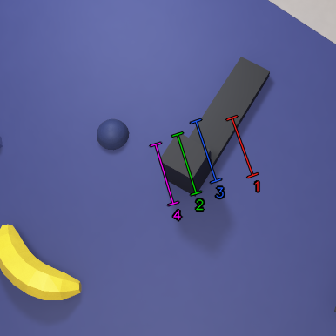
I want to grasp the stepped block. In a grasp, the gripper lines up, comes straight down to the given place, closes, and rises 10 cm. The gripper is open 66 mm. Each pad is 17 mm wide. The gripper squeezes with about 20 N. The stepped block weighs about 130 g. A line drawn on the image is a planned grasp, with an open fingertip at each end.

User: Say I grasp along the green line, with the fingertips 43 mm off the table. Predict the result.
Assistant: It's held firmly, and lifts cleanly.
